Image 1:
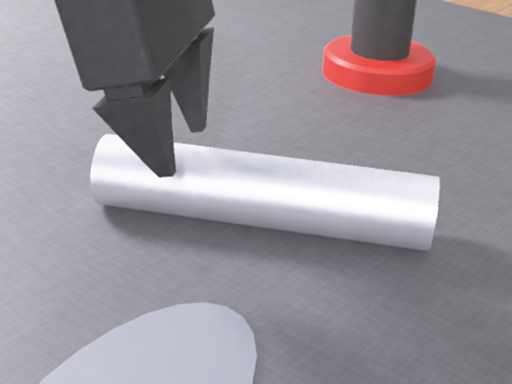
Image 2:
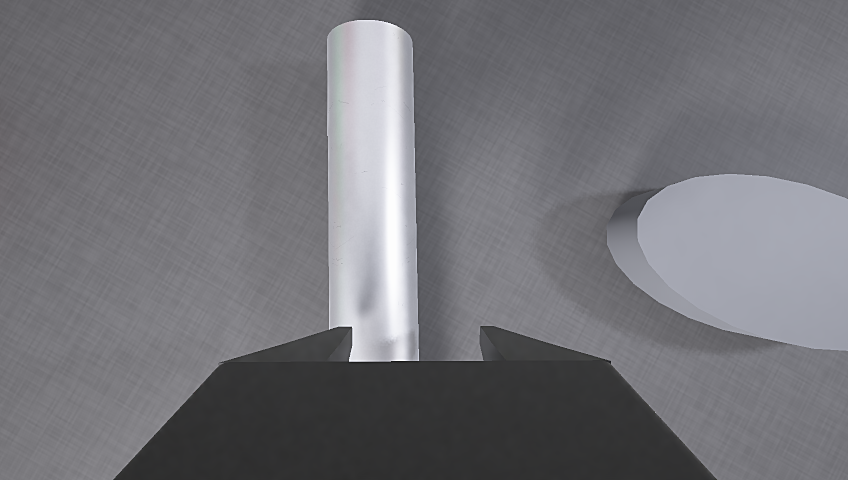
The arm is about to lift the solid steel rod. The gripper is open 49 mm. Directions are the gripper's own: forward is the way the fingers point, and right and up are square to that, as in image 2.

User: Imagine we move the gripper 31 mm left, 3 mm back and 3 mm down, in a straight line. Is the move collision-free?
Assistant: Yes.

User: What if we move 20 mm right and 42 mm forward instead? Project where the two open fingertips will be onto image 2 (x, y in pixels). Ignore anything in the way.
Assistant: (406, 298) and (508, 298)
